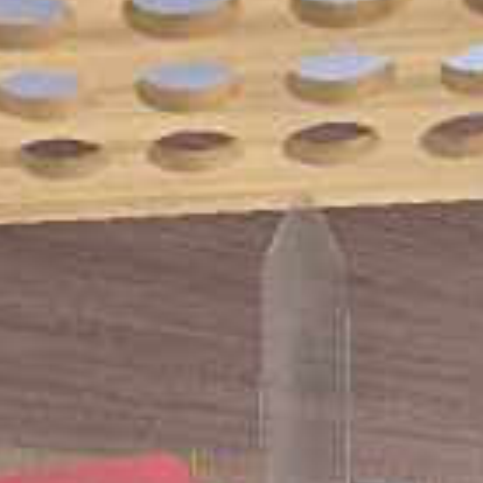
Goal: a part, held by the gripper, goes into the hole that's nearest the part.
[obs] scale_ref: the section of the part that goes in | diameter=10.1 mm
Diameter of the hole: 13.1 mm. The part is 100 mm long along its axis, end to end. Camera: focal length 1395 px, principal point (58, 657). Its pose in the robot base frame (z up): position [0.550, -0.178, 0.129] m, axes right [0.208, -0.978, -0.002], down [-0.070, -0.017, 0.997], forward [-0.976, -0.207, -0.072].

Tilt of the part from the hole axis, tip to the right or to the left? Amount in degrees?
0°
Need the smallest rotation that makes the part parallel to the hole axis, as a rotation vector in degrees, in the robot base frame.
[0, 0, 0]
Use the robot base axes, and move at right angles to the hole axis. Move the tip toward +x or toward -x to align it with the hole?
+x
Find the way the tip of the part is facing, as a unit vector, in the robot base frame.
[0.00, 0.00, -1.00]
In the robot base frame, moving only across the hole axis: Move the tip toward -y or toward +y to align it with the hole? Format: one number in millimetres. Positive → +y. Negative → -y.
-4.5
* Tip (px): (302, 197)
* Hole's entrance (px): (340, 79)
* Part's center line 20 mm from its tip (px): (304, 363)
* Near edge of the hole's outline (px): (340, 51)
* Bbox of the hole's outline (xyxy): [284, 51, 396, 104]
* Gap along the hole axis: 14.4 mm
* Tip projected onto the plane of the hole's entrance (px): (300, 79)
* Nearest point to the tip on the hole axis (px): (341, 197)
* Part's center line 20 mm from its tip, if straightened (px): (304, 363)
